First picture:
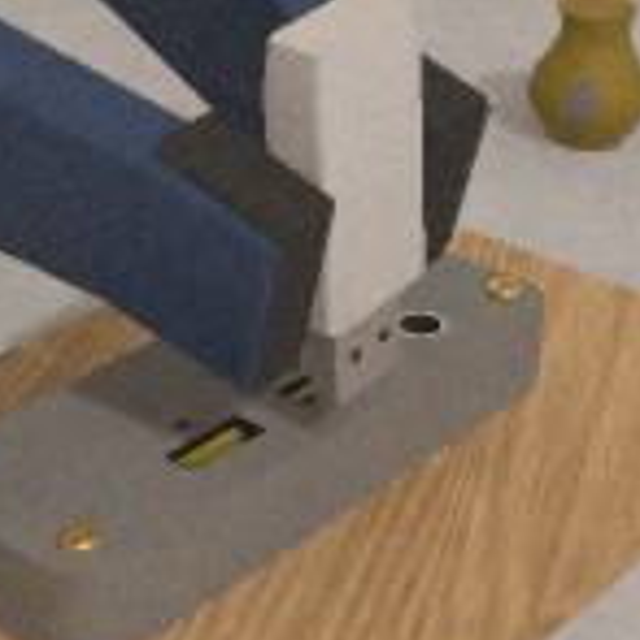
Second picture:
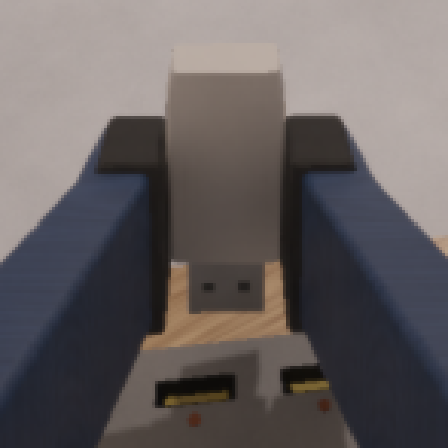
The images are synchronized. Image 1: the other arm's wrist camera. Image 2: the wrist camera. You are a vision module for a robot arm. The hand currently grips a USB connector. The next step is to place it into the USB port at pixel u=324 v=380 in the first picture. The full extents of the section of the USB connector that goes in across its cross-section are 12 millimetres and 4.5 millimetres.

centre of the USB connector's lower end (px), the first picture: x=357, y=376
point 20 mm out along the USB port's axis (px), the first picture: x=326, y=237
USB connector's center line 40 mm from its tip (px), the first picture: x=343, y=78
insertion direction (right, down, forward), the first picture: [-0.03, 0.86, 0.51]
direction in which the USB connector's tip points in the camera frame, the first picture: [0.03, 0.78, 0.62]
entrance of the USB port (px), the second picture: x=195, y=390
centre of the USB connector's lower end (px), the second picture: x=226, y=303
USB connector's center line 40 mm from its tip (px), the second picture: x=225, y=96
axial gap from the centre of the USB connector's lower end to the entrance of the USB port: 7 mm
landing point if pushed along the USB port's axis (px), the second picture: x=232, y=334
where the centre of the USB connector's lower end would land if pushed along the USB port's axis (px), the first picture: x=355, y=427
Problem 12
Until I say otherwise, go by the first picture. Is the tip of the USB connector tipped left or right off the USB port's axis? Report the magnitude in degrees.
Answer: right, 3 deg
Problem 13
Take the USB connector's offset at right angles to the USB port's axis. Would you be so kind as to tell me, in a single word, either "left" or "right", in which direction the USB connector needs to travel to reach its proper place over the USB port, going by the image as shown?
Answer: left
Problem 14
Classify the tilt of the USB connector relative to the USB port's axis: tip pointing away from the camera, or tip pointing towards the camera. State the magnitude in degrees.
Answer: away, 8 deg
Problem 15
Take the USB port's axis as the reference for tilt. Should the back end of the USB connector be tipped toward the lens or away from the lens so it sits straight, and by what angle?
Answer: Away from the lens, 8°
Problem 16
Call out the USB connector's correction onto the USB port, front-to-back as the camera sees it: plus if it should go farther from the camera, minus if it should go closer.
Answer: +11 mm
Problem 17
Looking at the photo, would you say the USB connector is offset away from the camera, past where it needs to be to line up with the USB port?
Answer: No
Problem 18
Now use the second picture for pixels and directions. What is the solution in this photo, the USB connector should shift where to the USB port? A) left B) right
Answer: A
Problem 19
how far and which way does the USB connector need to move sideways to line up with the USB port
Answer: 8 mm left
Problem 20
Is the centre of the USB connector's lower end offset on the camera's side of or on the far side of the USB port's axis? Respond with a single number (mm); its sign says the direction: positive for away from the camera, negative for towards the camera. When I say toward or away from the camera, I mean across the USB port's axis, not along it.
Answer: +9
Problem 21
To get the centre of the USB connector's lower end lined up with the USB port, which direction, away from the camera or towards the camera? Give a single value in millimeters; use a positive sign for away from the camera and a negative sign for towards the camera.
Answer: -9
